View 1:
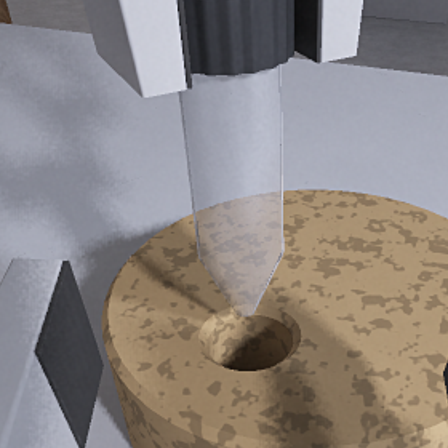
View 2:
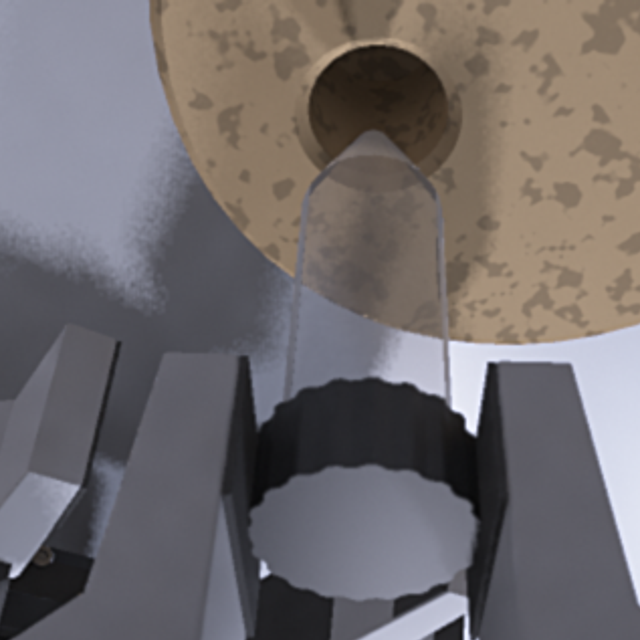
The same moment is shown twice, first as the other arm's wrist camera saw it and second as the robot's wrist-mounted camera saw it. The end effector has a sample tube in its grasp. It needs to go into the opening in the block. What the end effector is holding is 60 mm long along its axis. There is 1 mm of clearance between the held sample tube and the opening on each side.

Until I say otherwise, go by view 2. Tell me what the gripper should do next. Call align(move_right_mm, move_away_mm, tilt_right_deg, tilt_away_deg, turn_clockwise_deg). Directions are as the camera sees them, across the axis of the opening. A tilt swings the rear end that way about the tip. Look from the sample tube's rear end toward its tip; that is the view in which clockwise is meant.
align(0.5, 0.5, 0, 0, 0)
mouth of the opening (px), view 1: (249, 335)
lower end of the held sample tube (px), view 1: (244, 310)
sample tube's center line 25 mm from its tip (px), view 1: (237, 201)
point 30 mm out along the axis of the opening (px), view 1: (241, 209)
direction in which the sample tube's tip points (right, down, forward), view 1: [0.02, 0.74, 0.67]
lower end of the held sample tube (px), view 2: (373, 145)
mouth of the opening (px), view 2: (378, 120)
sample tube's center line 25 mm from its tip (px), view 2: (370, 276)
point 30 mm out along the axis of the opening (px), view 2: (374, 270)
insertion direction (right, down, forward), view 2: [0.01, -0.79, 0.62]
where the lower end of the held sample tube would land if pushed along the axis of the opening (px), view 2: (374, 116)
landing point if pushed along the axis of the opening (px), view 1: (246, 335)
